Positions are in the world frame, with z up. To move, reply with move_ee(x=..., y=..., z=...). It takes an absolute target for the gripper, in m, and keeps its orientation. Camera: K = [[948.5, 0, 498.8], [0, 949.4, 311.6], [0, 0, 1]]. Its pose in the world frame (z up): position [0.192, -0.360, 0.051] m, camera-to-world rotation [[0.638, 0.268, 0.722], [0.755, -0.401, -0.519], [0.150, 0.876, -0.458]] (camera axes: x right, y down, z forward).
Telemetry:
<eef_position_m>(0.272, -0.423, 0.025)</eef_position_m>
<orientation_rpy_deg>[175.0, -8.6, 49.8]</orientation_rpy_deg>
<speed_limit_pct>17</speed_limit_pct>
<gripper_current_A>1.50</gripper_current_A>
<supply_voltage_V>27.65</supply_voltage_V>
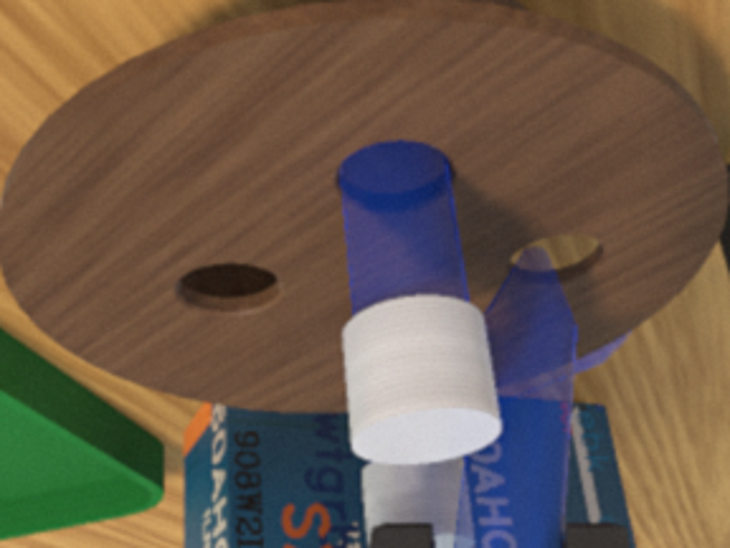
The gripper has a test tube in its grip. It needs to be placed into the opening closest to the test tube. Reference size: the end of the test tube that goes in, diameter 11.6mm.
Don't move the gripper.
move_ee(x=0.272, y=-0.423, z=0.025)
